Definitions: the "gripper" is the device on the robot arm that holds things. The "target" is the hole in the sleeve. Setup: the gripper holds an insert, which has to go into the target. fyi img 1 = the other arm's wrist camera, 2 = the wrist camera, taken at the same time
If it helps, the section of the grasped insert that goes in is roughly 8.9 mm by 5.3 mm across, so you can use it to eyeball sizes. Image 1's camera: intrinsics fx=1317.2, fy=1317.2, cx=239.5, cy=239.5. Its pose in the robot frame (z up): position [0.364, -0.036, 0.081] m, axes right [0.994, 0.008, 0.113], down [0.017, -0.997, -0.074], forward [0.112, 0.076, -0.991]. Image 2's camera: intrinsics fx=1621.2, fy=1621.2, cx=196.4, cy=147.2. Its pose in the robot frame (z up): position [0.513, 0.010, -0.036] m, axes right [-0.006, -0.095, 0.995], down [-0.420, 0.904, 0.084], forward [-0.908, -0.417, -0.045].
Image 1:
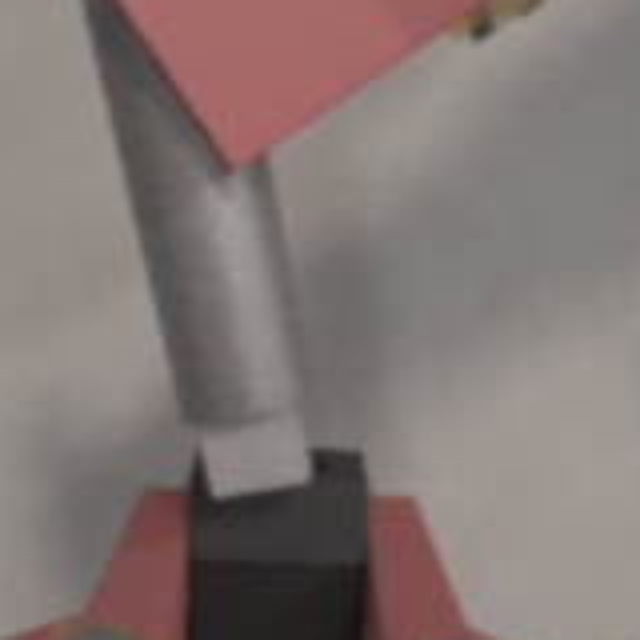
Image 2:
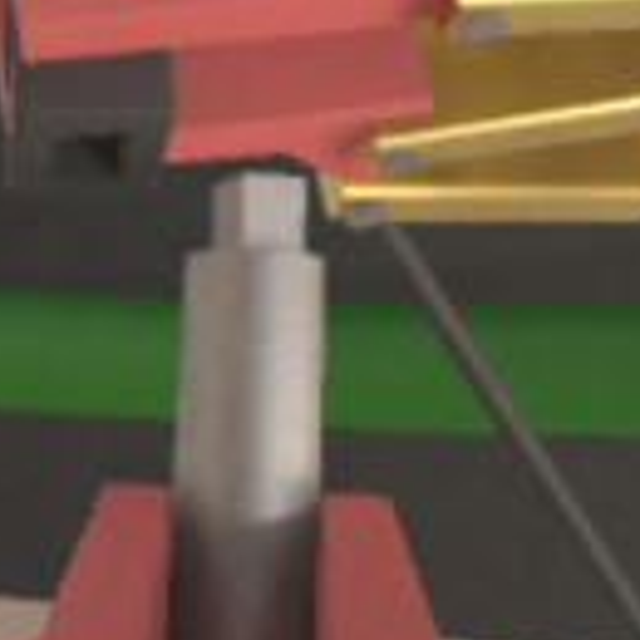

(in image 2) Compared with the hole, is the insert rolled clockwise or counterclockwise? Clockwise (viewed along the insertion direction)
clockwise

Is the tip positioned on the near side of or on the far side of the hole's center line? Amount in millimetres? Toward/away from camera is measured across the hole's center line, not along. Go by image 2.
far side, 3.3 mm

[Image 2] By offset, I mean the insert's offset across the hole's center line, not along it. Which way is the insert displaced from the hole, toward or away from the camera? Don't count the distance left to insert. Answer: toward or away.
away

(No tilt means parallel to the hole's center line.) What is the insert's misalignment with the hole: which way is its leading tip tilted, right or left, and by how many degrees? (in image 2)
Right, 6.5 degrees

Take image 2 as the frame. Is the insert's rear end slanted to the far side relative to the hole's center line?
yes

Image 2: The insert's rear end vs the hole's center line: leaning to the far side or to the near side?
far side

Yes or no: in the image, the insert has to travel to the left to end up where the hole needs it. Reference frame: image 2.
Yes

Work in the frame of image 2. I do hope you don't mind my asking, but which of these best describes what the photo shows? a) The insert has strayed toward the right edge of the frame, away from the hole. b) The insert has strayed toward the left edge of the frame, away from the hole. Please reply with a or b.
a
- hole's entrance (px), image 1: [279, 462]
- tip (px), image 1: [268, 483]
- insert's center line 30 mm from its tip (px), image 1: [193, 155]
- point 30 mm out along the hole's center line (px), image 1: [288, 164]
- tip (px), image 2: [257, 181]
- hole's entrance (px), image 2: [89, 157]
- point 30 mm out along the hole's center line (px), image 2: [105, 495]
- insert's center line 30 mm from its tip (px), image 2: [245, 523]
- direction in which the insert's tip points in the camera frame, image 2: [0.04, -0.98, 0.19]
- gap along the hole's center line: 2.0 mm
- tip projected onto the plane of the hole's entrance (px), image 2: [255, 161]
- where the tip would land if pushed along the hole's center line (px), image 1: [267, 505]
